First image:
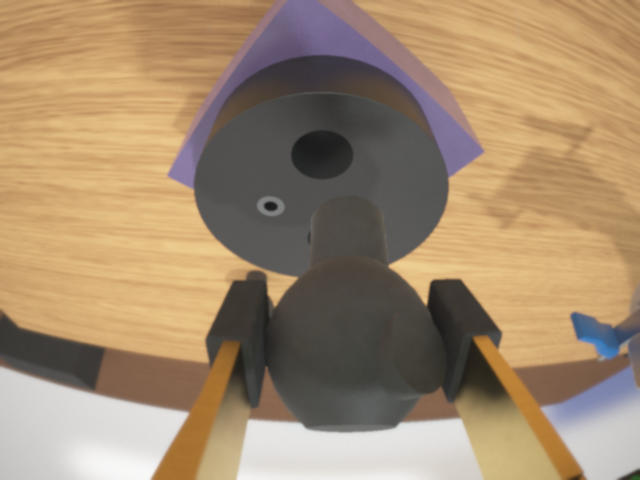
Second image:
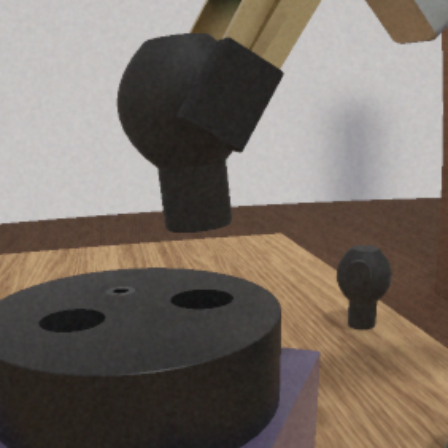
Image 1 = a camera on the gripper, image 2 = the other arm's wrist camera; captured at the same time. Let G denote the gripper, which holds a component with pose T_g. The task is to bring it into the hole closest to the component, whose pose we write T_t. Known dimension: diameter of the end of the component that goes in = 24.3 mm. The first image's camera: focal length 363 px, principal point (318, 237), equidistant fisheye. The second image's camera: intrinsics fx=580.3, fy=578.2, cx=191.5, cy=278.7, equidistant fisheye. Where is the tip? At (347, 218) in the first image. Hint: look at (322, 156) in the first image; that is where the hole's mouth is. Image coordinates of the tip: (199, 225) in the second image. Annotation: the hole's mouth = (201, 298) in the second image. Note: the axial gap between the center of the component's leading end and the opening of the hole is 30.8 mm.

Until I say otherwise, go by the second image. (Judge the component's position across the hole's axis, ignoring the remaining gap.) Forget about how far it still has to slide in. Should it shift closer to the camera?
No
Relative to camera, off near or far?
Near
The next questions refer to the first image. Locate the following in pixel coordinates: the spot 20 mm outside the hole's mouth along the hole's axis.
(322, 190)
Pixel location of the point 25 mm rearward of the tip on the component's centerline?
(349, 284)
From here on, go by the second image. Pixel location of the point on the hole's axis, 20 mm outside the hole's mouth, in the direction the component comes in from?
(200, 248)
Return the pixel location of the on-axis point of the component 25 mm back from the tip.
(190, 156)
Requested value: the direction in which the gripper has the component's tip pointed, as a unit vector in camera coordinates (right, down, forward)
[0.12, 0.95, 0.29]
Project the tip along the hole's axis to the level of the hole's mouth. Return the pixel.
(201, 306)
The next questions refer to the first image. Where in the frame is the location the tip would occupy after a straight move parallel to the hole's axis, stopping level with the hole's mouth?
(343, 161)
